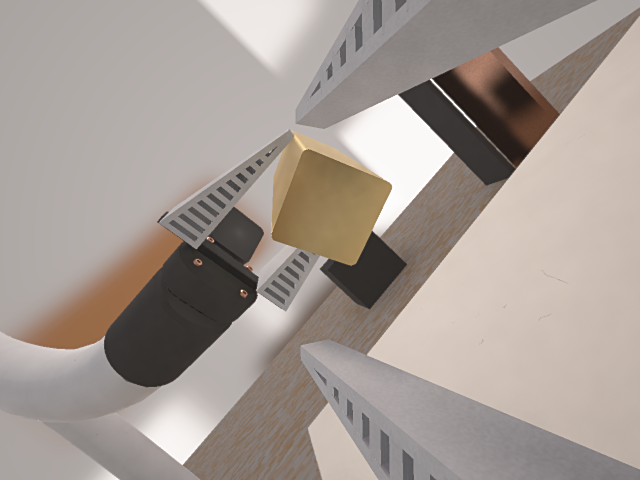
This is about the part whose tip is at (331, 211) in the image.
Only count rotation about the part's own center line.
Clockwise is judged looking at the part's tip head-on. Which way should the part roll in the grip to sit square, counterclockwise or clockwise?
Clockwise
